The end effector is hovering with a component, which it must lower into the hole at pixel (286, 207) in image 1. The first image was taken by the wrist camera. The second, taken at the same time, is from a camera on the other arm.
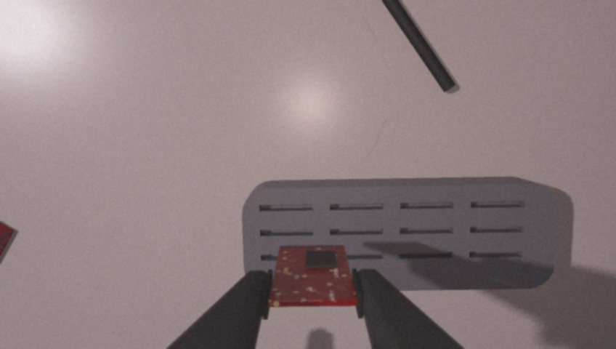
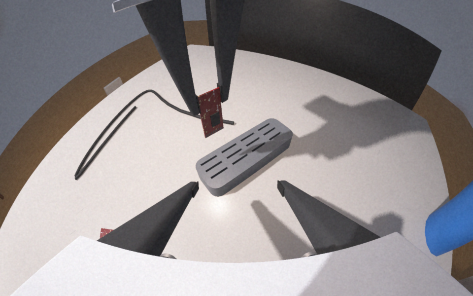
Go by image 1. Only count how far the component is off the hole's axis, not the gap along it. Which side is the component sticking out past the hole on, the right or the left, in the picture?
right

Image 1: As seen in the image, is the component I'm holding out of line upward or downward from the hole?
downward
